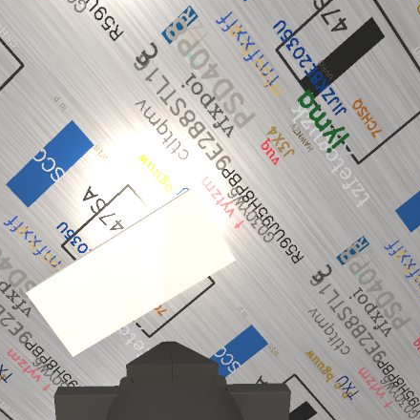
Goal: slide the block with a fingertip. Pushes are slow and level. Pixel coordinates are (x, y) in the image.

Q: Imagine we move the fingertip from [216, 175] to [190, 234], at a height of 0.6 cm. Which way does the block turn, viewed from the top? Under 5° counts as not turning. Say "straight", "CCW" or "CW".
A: CW
